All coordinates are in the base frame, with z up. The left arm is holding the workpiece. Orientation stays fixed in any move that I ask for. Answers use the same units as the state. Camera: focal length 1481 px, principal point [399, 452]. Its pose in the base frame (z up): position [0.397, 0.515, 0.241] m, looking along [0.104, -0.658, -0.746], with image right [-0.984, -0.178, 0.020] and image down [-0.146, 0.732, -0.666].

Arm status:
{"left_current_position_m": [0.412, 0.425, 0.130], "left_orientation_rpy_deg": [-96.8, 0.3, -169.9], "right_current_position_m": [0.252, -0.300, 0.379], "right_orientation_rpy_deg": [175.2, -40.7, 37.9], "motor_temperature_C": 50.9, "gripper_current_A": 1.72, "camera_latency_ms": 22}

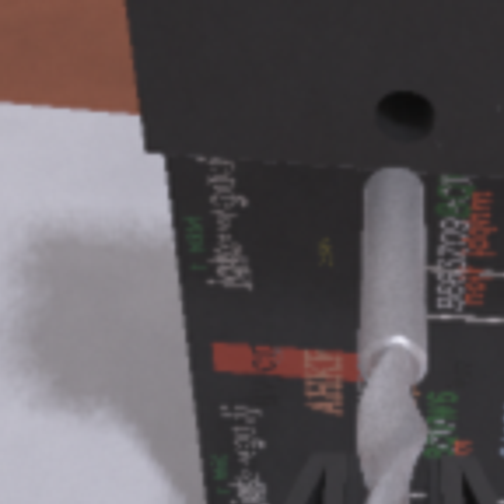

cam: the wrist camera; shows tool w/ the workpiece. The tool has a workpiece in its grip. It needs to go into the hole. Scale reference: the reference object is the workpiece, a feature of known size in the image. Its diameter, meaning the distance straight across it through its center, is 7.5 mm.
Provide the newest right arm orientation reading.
[175.2, -40.7, 37.9]

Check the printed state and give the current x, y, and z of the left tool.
[0.412, 0.425, 0.130]

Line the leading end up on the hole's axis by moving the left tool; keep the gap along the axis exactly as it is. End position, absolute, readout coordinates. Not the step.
[0.412, 0.425, 0.130]
